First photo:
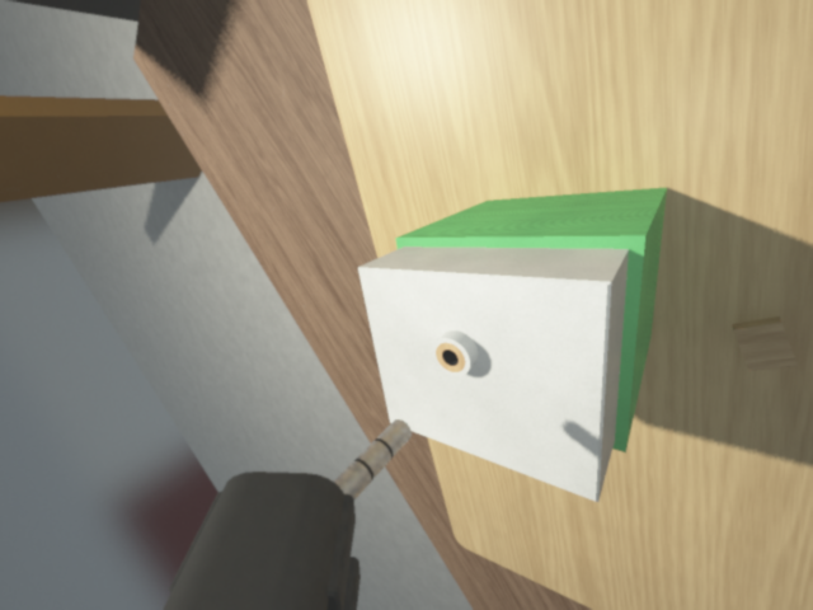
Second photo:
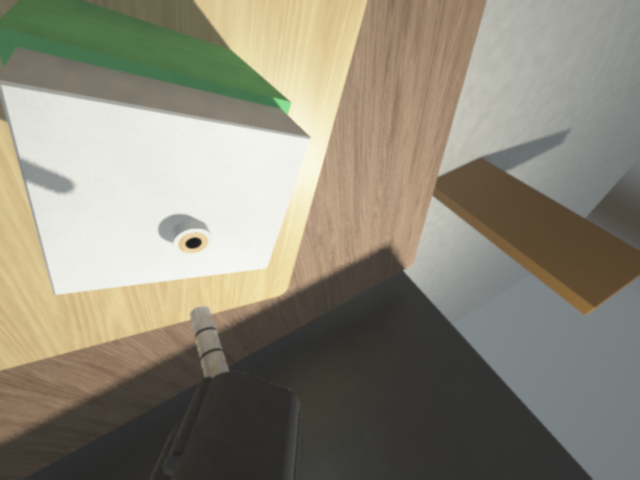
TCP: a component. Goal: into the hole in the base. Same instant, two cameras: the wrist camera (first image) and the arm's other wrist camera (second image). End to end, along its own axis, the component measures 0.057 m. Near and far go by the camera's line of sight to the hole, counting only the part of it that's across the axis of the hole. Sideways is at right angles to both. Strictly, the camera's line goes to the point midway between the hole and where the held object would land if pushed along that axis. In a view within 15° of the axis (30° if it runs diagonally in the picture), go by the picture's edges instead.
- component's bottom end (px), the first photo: (404, 426)
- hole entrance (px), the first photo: (450, 357)
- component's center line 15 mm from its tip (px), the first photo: (368, 465)
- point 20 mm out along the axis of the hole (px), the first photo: (418, 388)
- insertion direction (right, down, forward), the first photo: [0.58, -0.38, 0.72]
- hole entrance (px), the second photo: (193, 243)
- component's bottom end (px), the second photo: (199, 310)
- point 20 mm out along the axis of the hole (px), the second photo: (204, 277)
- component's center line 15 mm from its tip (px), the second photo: (210, 350)
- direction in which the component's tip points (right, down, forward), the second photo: [-0.47, -0.65, 0.60]
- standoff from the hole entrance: 34.9 mm
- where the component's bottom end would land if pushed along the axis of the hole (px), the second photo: (180, 241)
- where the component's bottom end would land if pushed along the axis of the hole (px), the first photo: (463, 363)
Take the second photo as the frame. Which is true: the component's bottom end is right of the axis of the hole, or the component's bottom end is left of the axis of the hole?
left
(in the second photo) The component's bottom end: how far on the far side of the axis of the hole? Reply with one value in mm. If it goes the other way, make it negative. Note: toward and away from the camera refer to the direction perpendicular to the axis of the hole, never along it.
-2.6
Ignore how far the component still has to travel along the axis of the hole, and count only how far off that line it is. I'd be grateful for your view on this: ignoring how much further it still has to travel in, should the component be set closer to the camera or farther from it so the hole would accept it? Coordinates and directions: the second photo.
farther
